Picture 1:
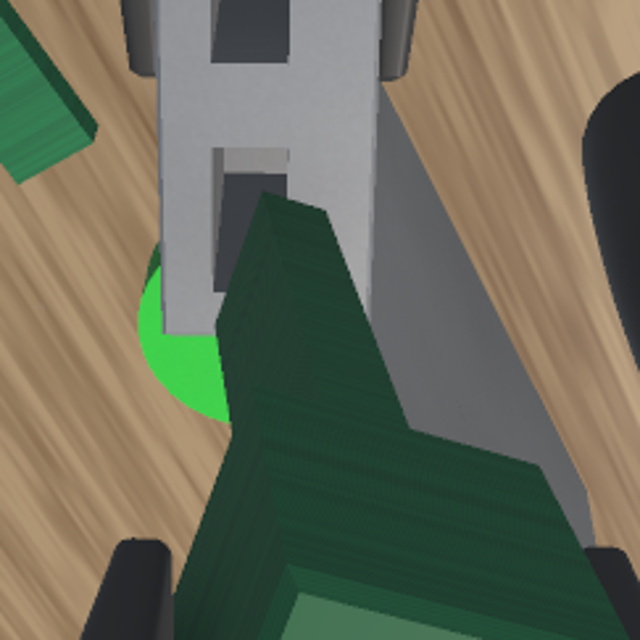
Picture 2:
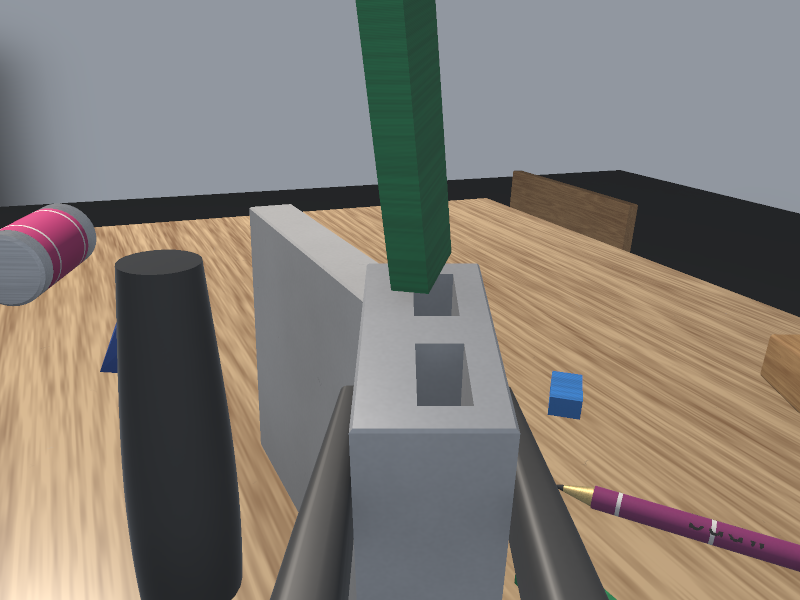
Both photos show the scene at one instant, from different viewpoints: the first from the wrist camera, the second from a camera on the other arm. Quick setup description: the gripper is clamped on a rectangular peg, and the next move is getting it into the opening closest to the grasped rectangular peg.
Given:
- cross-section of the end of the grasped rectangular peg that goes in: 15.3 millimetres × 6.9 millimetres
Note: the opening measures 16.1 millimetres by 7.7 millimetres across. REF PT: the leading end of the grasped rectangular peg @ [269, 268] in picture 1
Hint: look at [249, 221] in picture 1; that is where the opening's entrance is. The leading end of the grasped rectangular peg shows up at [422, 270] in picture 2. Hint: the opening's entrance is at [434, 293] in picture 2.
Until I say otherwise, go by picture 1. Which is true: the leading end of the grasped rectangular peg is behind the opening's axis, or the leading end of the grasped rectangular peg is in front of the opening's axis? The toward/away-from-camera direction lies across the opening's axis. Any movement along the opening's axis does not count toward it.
behind

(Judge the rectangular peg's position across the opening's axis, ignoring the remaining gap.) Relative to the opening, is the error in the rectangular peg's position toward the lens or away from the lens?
Away from the lens

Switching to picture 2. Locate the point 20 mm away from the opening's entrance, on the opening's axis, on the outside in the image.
[437, 186]

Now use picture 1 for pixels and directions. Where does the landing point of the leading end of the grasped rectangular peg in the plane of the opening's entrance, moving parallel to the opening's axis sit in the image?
[269, 258]

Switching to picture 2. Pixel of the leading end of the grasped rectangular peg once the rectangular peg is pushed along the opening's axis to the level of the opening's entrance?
[422, 283]

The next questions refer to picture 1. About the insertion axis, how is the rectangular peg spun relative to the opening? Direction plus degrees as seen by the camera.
CW 18.8°

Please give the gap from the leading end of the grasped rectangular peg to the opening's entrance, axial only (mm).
2.7

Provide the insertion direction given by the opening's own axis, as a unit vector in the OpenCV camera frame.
[-0.01, -0.45, 0.90]

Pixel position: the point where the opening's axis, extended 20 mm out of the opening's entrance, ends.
[245, 301]

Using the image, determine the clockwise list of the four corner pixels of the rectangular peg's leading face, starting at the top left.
[262, 190], [325, 210], [276, 343], [214, 324]

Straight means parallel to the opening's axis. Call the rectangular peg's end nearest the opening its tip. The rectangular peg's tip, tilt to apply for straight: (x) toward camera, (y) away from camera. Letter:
x

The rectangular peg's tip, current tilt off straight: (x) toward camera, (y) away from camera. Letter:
y

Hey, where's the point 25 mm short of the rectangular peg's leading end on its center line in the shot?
[293, 360]

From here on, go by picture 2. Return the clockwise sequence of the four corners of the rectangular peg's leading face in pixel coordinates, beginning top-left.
[417, 250], [451, 252], [428, 294], [391, 290]

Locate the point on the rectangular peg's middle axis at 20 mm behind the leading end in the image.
[413, 166]

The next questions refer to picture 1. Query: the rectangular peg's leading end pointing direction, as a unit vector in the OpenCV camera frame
[-0.11, -0.39, 0.92]

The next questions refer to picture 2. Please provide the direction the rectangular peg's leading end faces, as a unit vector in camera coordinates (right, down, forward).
[0.10, 0.84, 0.53]

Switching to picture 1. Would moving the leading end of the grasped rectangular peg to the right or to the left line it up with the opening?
left

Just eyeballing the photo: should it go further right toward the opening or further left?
It should go further left.

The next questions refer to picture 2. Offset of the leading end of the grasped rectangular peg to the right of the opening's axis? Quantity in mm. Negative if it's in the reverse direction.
-2.3

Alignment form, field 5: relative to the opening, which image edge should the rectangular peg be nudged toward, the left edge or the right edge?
Right edge

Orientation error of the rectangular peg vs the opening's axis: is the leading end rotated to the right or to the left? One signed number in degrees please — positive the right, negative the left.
5.4
